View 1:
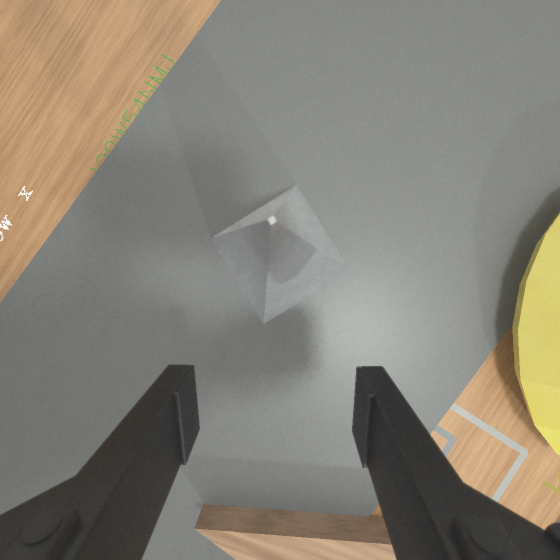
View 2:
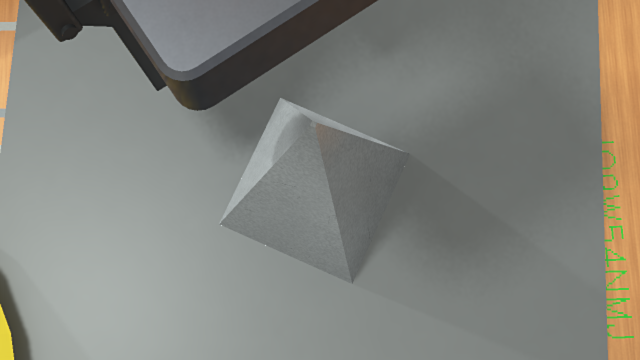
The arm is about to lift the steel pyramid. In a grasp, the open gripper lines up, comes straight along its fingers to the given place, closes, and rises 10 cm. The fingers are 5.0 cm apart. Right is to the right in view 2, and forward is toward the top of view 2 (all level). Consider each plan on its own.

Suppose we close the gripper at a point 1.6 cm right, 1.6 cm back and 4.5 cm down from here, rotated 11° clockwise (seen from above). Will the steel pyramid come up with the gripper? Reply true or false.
false

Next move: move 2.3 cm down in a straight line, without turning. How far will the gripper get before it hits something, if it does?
All the way

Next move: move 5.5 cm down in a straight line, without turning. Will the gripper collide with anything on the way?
No
